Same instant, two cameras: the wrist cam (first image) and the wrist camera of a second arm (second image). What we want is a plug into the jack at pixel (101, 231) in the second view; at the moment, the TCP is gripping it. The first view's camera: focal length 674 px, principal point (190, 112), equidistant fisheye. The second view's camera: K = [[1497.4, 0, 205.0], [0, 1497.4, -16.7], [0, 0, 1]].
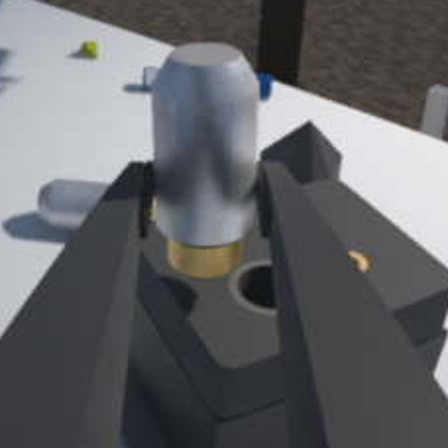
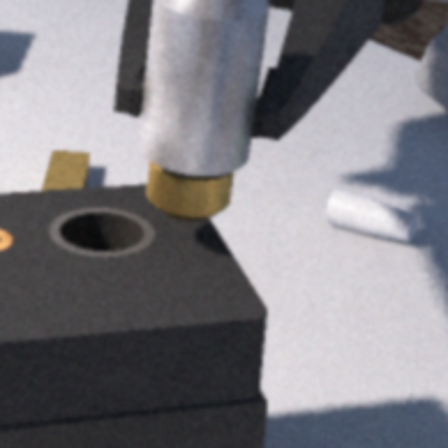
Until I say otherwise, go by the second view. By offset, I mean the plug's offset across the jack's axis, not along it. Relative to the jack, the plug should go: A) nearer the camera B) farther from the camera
B
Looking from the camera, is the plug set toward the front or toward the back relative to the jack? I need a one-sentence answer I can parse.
It is set toward the front.
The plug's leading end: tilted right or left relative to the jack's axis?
left
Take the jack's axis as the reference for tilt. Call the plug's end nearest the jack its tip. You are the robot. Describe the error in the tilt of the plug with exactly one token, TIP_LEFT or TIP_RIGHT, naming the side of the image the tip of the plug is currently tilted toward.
TIP_LEFT
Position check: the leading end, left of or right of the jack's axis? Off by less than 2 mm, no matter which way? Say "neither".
right
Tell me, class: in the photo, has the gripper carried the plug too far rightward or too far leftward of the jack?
It has carried it too far rightward.
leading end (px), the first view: (204, 264)
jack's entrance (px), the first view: (272, 286)
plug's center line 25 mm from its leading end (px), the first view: (205, 178)
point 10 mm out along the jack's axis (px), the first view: (276, 256)
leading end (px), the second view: (187, 206)
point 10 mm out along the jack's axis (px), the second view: (104, 190)
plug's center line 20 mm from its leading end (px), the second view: (197, 123)
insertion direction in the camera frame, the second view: [-0.07, 0.95, 0.30]
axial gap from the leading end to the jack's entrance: 8.0 mm
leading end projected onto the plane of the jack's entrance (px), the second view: (184, 239)
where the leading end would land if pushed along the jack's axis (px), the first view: (203, 288)
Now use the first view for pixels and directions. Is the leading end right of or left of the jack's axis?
left
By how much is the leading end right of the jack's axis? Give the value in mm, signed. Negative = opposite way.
-18.0
